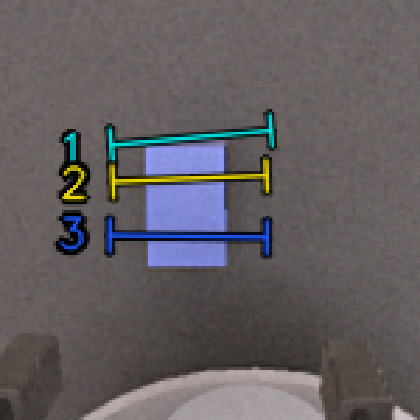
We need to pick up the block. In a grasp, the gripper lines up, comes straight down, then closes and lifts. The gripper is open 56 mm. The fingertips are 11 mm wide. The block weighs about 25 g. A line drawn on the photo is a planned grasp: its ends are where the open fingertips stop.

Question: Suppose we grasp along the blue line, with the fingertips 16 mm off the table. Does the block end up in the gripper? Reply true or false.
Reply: true
